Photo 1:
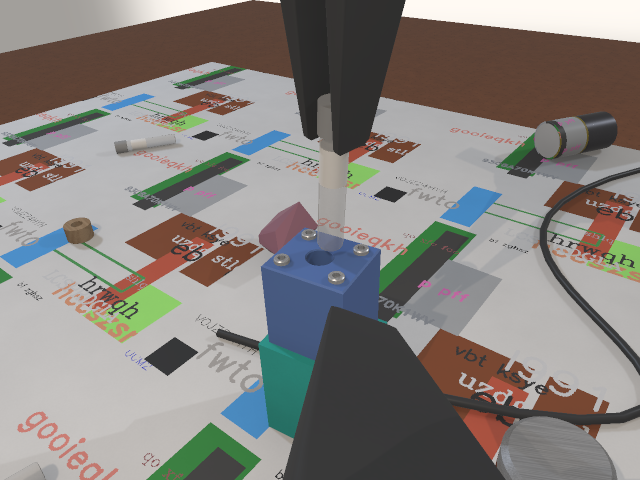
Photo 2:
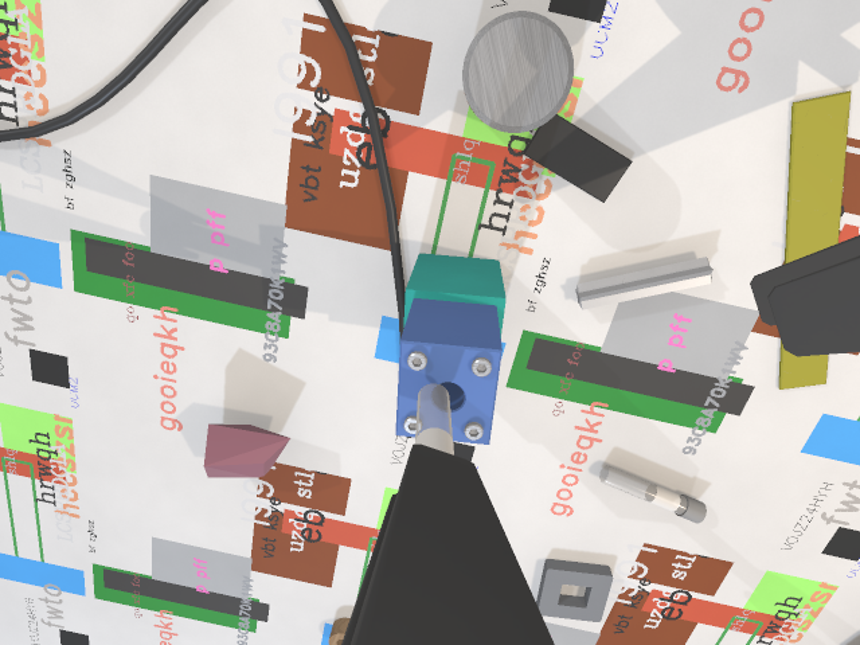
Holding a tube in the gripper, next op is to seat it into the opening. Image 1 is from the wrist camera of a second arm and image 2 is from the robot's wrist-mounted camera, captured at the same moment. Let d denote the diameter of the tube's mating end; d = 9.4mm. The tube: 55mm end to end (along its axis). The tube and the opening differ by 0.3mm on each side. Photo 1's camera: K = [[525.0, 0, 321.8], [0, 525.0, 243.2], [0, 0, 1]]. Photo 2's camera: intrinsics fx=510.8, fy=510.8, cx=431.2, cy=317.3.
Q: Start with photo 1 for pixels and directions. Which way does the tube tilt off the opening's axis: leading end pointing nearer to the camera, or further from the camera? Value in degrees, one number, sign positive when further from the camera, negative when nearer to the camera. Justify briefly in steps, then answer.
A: If it were straight, the tube would be seen about 56° from end-on
It's seen about 51° from end-on
Its tail end leans 56 - 51 = 5° nearer to the camera, so its leading end points further from the camera
Answer: 5
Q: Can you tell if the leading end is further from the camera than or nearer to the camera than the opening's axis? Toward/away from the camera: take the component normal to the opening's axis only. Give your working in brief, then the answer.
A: Photo 1: leading end at [330, 244], opening at [319, 257]
Photo 2: leading end at [433, 396], opening at [448, 397]
Let g be the gap along the axis, d the offset away from photo 1's camera, and s the offset to the right in photo 1
s ≈ 3.9 mm
In photo 1 it looks 4.6 mm out along the axis: 0.82 g + 0.57 d - 0.01 s = 4.6
In photo 2 it looks -4.4 mm across the axis (right is positive): -0.87 d - 0.5 s = -4.4
Solving: g = 3.7 mm, d = 2.8 mm
Answer: further
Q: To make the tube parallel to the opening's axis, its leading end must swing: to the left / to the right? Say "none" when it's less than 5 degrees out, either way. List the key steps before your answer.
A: Leading end at [330, 244]
30 mm back along its center line: [333, 173]
If it were straight, that would be at [328, 169]
The difference has a component of 4.3 px to the right
At about 3.02 px/mm, that's 4.3 / 3.02 = 1.4 mm
Its tail end leans asin(1.4 / 30) = 3° that way, so its leading end points to the left
Answer: none
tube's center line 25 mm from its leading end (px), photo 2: [434, 440]
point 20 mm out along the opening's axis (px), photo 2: [445, 436]
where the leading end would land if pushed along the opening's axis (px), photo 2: [434, 390]
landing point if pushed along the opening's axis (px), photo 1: [330, 252]
